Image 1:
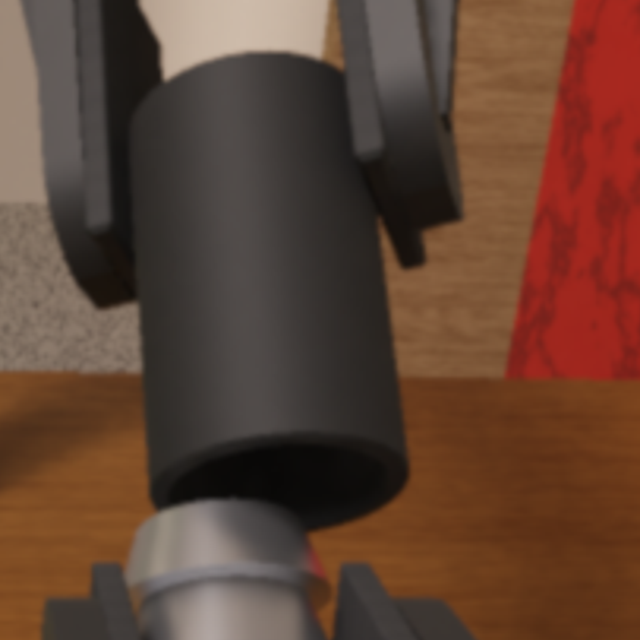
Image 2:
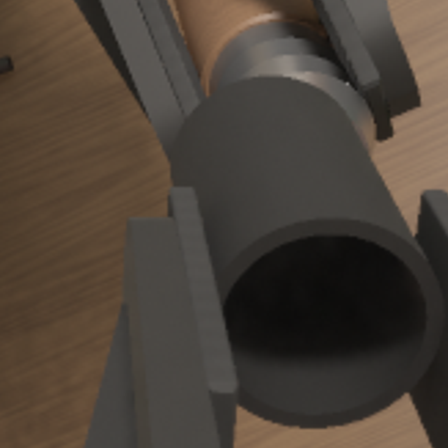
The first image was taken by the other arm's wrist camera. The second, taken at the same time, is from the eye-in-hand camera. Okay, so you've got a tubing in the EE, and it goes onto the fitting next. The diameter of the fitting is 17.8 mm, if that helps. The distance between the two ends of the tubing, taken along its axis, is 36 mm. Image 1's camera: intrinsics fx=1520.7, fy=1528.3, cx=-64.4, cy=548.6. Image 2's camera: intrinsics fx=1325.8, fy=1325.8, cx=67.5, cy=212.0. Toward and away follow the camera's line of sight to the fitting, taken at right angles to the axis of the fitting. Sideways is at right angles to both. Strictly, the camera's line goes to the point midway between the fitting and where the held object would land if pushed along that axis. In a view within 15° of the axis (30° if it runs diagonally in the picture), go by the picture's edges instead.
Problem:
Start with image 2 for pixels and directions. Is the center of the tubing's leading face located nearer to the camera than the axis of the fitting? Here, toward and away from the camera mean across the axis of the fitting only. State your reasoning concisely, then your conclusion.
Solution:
Image 2: leading end at [264, 164], fitting at [309, 163]
Image 1: leading end at [277, 491], fitting at [218, 532]
Let g be the gap along the axis, d the offset away from image 2's camera, and s the offset to the right in image 2
s ≈ -4.7 mm
In image 2 it looks -1.9 mm out along the axis: 0.43 g + 0.9 d + 0.03 s = -1.9
In image 1 it looks 3.1 mm out along the axis: 0.93 g - 0.37 d + 0.06 s = 3.1
Solving: g = 2.4 mm, d = -3.1 mm
Answer: yes
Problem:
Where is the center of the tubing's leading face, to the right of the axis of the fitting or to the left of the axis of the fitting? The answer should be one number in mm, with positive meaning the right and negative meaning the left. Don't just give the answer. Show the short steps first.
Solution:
Leading end at [264, 164], fitting at [309, 163]
Gap along the axis ≈ 2.4 mm
Pushed straight on, it lands at [261, 156]
Its miss has a component of 41.7 px to the left
Scale that way ≈ 8.87 px/mm
Offset = 41.7 / 8.87 = 4.7 mm
Answer: -4.7
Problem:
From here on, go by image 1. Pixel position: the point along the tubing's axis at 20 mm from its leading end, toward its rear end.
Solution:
[258, 282]
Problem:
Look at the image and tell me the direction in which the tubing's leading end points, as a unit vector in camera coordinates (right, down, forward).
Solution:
[0.00, 0.93, -0.37]
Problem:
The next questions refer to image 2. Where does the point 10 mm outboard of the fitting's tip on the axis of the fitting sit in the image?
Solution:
[325, 200]
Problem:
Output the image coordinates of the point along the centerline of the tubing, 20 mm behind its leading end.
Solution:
[292, 243]
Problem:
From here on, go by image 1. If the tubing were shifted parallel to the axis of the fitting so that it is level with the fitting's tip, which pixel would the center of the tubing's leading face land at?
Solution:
[280, 517]
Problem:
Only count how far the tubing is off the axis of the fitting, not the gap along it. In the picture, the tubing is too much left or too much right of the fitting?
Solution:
Too much right
